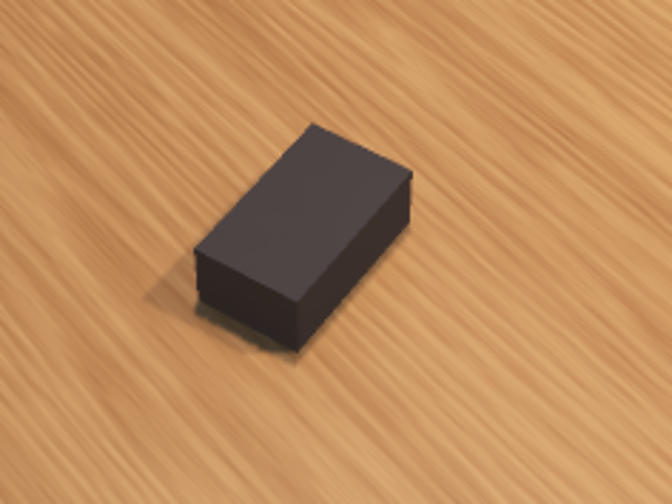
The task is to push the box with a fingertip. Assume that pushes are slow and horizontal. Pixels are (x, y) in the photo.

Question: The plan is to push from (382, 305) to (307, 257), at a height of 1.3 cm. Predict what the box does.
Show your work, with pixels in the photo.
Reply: In the photo, it goes mostly left.
The center of mass is at (305, 235).
The push's line passes below the center of mass.
Pushing left, below the center of mass, turns it clockwise.
Answer: It slides, and turns clockwise by about 15° (seen from above).
